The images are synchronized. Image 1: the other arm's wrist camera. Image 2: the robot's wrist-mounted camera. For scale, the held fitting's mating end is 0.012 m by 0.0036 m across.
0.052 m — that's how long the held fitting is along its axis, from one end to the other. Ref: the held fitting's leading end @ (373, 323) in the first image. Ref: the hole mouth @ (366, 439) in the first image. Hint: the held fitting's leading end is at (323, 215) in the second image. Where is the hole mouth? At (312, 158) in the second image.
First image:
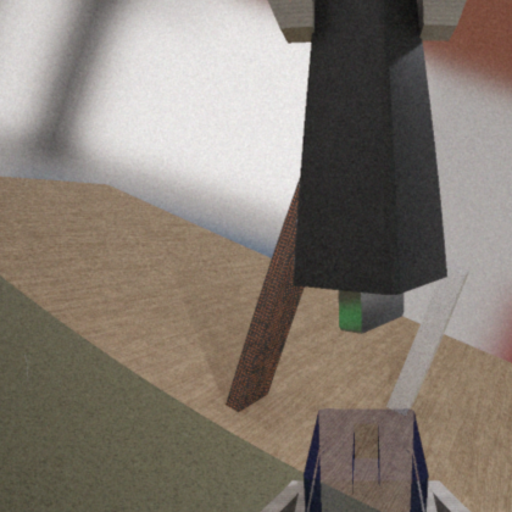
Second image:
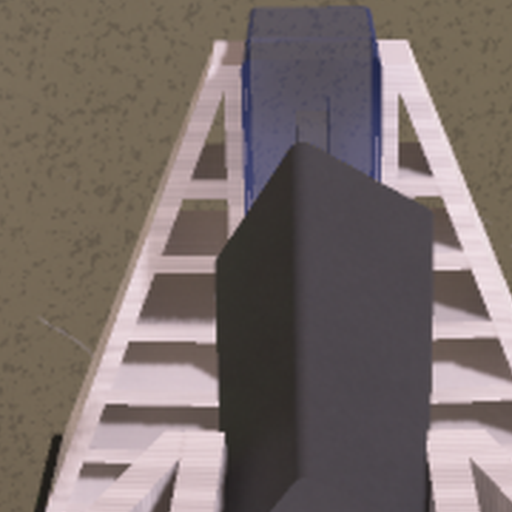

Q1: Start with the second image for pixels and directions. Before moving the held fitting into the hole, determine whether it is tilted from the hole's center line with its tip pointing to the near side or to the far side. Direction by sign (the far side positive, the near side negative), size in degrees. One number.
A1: -1
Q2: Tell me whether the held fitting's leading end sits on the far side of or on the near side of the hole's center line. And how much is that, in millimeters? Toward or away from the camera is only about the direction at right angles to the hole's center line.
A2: 1.0 mm to the near side
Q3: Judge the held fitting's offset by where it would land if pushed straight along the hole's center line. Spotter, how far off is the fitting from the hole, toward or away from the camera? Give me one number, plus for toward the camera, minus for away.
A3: +1.0 mm
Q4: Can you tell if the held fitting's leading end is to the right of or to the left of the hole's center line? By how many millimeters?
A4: 1.0 mm right
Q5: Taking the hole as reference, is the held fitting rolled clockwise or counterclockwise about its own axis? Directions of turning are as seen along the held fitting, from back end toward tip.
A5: Clockwise
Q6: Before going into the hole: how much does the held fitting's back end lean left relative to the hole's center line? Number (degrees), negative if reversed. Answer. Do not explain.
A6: 1
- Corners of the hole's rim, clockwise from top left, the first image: (354, 423), (378, 423), (379, 458), (352, 458)
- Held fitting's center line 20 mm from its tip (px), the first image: (371, 181)
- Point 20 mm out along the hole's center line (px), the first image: (366, 310)
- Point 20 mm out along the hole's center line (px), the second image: (314, 233)
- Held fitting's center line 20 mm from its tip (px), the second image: (323, 314)
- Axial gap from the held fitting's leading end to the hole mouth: 17.9 mm
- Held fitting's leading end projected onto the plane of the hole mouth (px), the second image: (320, 150)
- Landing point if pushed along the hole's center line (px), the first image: (372, 436)
